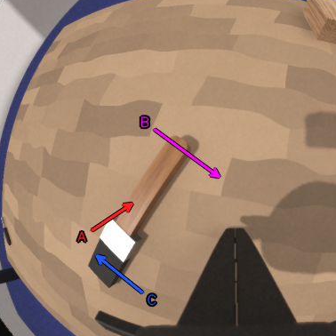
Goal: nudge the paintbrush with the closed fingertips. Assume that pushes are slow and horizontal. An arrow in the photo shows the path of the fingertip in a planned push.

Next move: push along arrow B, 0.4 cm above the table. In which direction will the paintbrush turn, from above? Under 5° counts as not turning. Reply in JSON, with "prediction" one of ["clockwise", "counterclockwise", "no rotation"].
{"prediction": "clockwise"}
